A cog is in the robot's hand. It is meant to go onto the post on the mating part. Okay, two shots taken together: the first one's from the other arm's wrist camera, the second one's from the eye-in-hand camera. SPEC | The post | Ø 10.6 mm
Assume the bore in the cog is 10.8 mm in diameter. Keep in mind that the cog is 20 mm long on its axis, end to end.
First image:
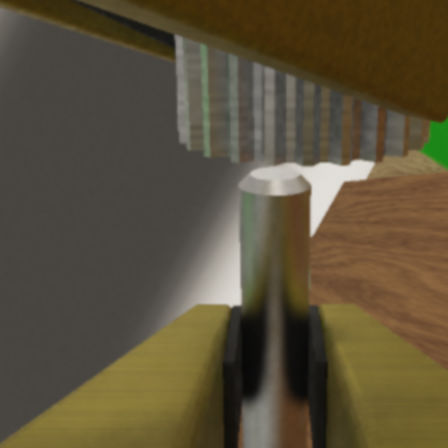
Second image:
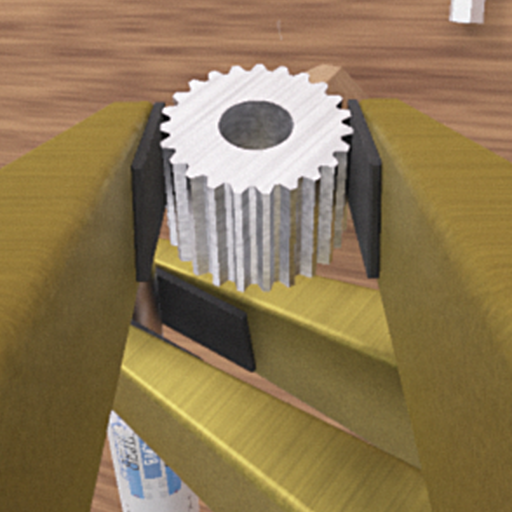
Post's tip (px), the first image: (275, 173)
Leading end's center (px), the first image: (303, 136)
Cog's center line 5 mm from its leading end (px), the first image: (304, 89)
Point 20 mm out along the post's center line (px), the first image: (275, 27)
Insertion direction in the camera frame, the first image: [0.00, 0.91, 0.42]
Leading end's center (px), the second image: (257, 221)
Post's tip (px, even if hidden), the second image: (117, 205)
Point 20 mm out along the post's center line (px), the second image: (104, 118)
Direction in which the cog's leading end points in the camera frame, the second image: [0.00, 0.77, 0.64]
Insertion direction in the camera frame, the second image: [0.00, 0.77, 0.64]
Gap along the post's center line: 11.6 mm
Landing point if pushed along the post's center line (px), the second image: (258, 271)
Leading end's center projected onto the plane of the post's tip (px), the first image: (302, 236)

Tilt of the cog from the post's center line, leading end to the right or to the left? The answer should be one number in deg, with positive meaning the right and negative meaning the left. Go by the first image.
0

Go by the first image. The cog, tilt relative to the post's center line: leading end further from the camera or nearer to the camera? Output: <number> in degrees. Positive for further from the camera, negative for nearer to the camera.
0

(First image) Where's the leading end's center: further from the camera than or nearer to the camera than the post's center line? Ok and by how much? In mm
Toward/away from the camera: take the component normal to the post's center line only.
Nearer, 28.3 mm

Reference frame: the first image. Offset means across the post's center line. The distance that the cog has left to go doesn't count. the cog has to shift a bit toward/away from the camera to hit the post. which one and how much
away, 28.3 mm

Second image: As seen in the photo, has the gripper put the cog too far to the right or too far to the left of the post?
It has put it too far to the right.

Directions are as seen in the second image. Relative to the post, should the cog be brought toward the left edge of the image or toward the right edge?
It should be brought toward the left edge.
